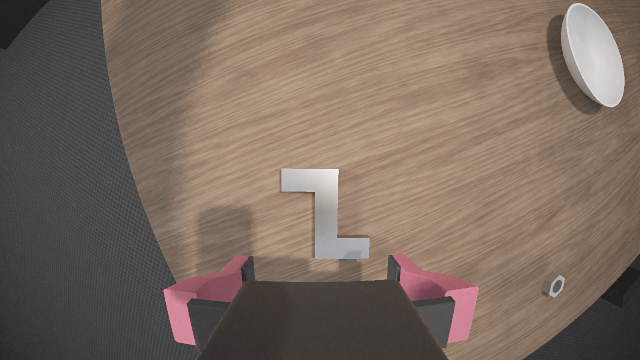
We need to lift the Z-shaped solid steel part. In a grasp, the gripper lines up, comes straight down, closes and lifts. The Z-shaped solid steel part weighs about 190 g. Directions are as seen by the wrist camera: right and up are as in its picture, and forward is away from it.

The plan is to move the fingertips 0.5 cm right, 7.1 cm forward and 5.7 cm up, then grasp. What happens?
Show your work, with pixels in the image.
Open fingertips: (279, 175) and (374, 175)
Their height above the table: 0.6 cm
Way in: clear.
The fingers overlap it by 0.5 cm from their tips.
Width at the pads: 4.6 cm
Once gripped, the pads press on it head-on.
Weight: about 190 g
Center of mass: (326, 214), 3.3 cm horizontally from the middle of where it's gripped
The pads can hold that.
Answer: It's held firmly, and lifts cleanly.
